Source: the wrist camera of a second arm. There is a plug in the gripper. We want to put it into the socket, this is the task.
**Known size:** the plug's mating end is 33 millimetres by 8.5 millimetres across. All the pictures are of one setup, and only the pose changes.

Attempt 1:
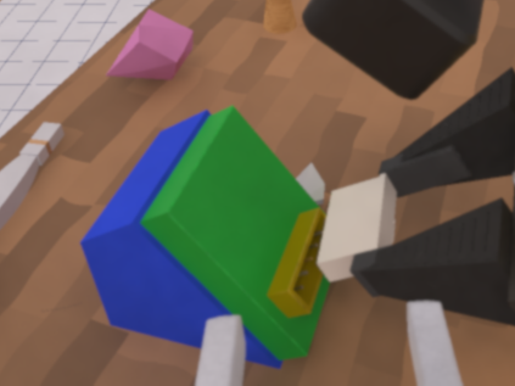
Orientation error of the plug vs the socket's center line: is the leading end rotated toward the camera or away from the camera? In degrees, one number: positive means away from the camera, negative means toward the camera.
-11
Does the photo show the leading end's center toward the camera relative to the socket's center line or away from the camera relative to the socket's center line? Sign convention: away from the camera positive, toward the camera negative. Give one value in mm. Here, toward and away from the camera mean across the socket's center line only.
-5.1

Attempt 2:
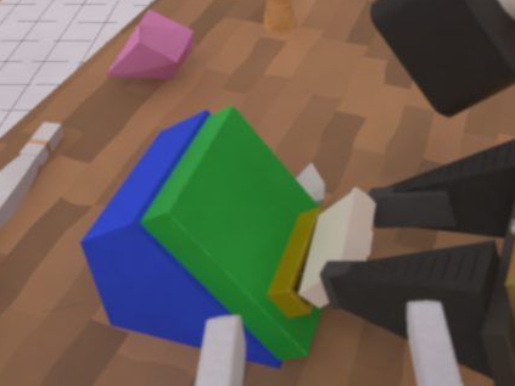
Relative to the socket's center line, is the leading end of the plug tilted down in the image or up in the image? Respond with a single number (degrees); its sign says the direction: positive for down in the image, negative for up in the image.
+13
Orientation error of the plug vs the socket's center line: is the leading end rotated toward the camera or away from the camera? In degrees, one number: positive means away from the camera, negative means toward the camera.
+8
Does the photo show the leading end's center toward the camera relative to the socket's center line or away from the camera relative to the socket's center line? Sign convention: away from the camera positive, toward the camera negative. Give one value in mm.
-3.8

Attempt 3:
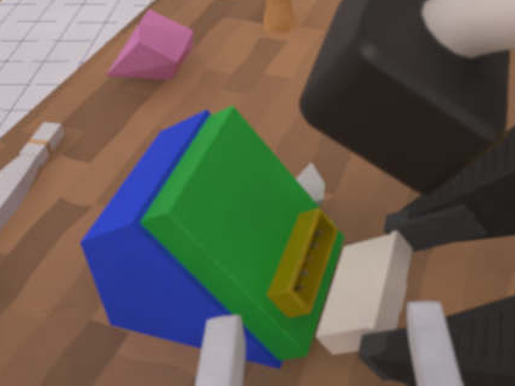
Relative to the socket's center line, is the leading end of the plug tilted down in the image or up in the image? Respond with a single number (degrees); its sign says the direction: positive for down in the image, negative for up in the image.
0
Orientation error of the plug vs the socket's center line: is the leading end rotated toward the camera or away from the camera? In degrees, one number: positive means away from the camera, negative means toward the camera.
0
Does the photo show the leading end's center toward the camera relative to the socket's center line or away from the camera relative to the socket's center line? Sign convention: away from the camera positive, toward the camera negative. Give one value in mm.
-15.4

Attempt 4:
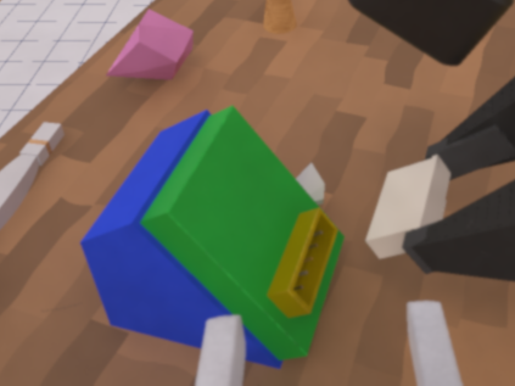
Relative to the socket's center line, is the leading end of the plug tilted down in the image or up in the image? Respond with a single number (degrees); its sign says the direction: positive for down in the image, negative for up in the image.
-1
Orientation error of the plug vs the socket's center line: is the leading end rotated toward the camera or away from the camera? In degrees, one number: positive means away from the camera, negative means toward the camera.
+1
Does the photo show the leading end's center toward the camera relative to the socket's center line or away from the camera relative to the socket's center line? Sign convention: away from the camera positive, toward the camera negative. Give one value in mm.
+11.5

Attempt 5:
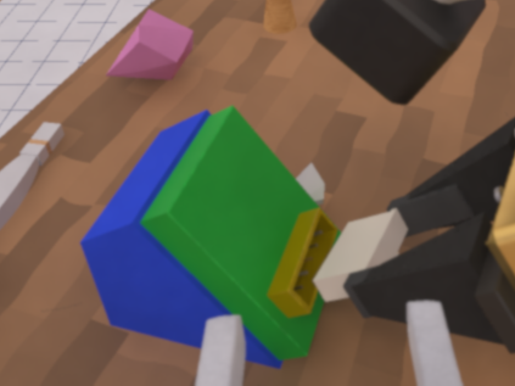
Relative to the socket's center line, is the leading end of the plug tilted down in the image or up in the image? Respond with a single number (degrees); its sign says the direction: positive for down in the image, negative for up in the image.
-1
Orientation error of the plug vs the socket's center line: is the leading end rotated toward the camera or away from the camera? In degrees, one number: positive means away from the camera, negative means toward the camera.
-2
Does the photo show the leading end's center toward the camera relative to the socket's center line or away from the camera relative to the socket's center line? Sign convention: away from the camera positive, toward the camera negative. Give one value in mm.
+5.3

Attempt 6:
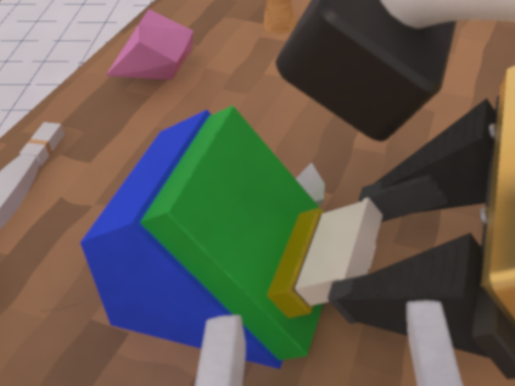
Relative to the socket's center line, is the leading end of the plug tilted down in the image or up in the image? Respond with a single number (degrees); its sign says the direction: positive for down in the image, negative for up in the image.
0
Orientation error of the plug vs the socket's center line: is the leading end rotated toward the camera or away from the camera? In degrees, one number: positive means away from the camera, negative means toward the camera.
0
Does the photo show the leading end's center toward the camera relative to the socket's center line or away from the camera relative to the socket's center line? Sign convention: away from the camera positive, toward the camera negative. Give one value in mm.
0.0

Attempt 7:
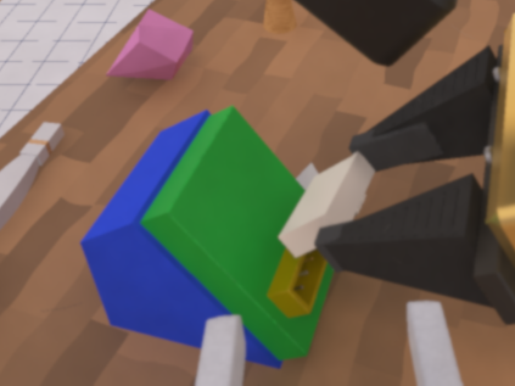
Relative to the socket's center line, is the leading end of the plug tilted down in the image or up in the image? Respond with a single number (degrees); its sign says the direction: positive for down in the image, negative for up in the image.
+7
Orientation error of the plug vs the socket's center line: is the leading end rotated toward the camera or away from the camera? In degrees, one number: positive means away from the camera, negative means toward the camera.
+2
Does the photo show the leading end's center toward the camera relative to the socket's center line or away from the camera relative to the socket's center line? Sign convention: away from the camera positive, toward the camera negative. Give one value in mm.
-10.8

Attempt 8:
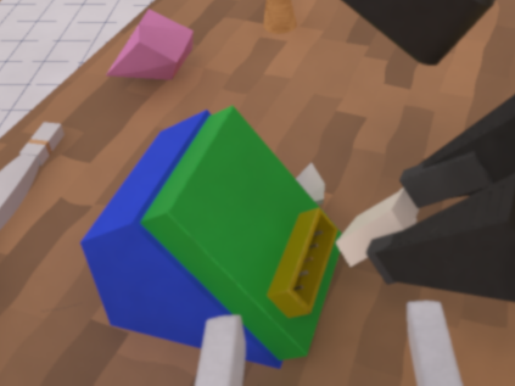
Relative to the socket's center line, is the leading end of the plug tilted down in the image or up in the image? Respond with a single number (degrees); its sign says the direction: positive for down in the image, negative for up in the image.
+14
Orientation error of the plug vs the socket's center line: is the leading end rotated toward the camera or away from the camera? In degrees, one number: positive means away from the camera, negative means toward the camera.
-15
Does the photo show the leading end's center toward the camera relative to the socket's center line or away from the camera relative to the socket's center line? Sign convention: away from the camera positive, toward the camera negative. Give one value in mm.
-0.3
